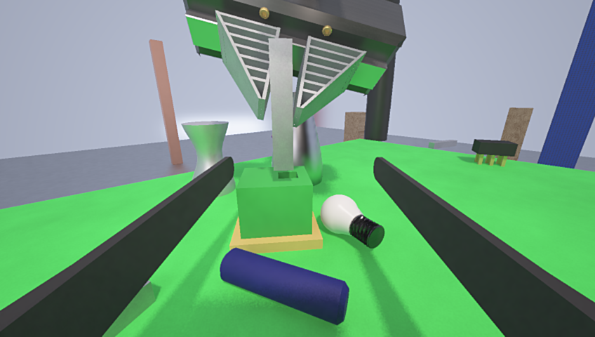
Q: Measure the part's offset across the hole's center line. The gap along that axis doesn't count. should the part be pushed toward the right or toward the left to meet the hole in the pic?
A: toward the right
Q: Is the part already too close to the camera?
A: Yes
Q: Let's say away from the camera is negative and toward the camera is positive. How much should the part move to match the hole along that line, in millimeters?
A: -11.4 mm
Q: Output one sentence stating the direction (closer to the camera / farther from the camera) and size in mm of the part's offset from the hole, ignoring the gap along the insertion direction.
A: The part is 11.4 mm closer to the camera.
